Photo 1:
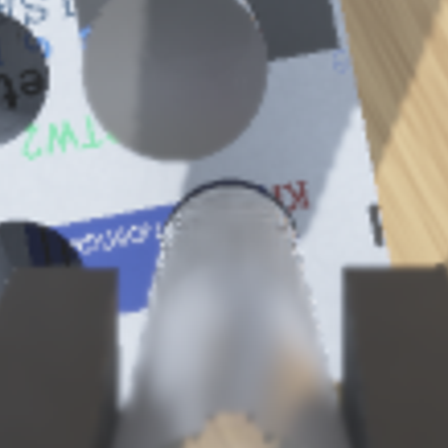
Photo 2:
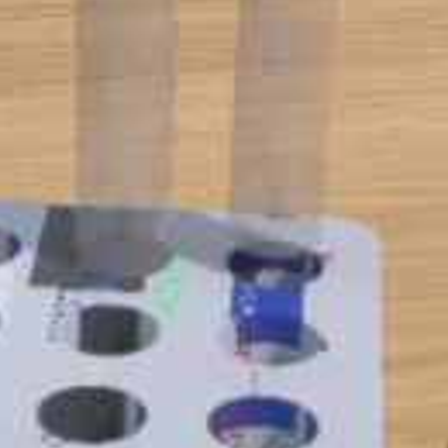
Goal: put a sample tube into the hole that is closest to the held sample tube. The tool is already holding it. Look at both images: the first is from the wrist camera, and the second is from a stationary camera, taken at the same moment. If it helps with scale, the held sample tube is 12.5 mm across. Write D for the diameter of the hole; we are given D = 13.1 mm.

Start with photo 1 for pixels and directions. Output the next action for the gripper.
It's lined up and straight, so push it straight in.
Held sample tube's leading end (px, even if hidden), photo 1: [230, 254]
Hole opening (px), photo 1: [230, 249]
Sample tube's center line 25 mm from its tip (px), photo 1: [230, 310]
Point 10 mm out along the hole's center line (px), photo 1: [230, 269]
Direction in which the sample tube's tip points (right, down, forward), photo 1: [-0.02, 0.03, 1.00]
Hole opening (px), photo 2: [274, 264]
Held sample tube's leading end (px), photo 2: [275, 237]
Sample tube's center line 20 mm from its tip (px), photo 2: [284, 93]
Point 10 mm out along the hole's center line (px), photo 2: [279, 194]
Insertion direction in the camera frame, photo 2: [-0.01, 0.82, 0.57]
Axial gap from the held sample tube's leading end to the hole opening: 4 mm
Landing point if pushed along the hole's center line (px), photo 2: [273, 263]
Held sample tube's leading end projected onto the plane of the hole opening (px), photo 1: [230, 247]
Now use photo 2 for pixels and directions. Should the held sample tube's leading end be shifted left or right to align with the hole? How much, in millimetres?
0 mm
